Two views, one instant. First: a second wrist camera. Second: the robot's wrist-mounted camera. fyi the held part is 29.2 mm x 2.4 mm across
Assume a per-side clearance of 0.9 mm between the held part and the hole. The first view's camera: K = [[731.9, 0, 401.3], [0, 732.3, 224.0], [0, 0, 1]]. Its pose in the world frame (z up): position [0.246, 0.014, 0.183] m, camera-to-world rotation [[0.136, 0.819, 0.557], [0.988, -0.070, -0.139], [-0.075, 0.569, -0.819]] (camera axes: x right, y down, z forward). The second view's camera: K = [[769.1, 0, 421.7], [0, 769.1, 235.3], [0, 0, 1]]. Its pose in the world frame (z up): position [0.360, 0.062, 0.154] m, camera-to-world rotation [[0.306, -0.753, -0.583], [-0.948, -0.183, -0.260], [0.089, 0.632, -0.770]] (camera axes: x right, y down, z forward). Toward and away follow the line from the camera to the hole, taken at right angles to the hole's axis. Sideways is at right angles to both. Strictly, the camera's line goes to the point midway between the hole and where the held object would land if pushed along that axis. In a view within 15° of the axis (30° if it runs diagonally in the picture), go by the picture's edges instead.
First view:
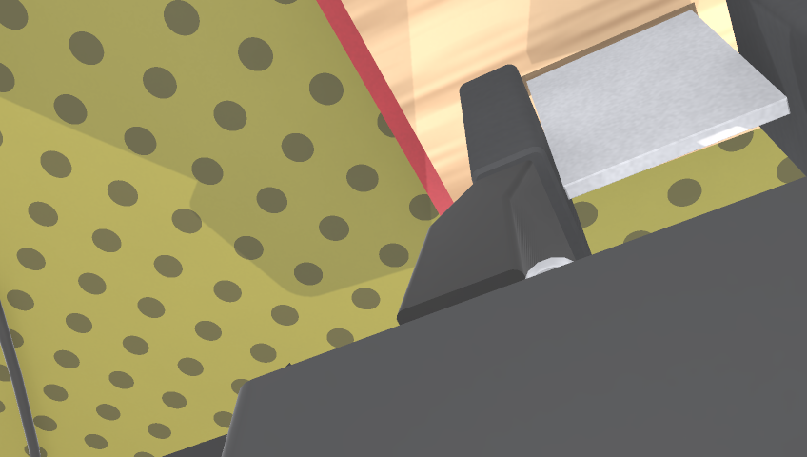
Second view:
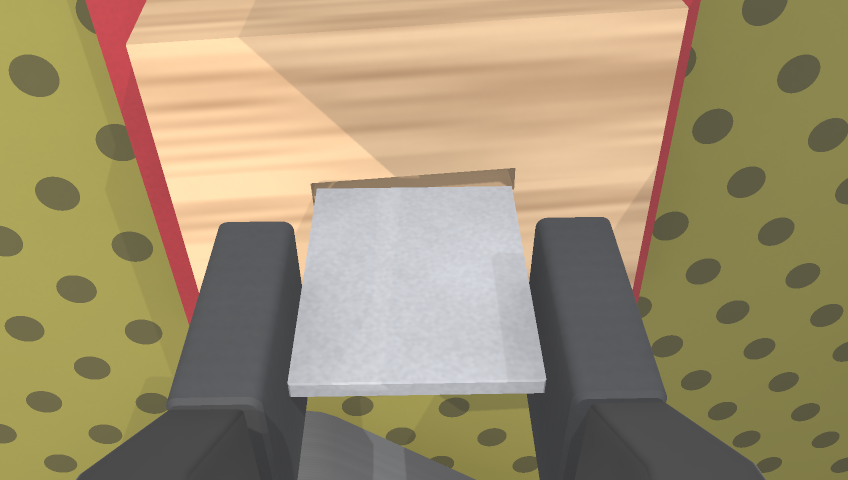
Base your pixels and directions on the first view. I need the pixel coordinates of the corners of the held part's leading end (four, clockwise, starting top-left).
(526, 81), (690, 9), (694, 22), (531, 92)
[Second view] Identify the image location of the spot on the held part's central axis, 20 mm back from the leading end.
(415, 283)
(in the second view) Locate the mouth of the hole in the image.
(414, 186)
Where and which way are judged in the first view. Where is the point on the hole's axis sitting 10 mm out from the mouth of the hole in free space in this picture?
(617, 74)
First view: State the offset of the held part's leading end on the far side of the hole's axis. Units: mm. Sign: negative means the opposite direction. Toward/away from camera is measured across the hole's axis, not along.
-0.3
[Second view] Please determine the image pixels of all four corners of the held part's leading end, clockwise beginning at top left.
(316, 187), (511, 185), (510, 198), (318, 200)
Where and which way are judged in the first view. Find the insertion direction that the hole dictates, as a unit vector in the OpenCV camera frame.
[0.07, -0.57, 0.82]
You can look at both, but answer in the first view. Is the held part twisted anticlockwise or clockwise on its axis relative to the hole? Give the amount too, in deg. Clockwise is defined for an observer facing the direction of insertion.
1 deg clockwise
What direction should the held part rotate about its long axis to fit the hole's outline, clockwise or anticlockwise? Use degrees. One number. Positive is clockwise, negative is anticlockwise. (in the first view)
-1
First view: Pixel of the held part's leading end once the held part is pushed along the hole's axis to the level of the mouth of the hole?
(607, 49)
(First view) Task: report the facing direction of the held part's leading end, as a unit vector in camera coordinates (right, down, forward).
[0.01, -0.54, 0.84]
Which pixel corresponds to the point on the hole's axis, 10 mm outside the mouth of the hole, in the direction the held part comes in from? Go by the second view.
(419, 227)
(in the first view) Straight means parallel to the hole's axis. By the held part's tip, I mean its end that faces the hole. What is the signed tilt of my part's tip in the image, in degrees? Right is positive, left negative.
-4°
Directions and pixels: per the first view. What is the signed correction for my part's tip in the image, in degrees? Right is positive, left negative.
4°
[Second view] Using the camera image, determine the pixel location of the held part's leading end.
(414, 193)
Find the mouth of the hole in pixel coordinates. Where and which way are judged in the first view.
(607, 51)
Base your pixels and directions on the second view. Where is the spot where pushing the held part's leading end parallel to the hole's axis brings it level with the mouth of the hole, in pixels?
(413, 188)
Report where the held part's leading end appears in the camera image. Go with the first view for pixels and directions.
(608, 52)
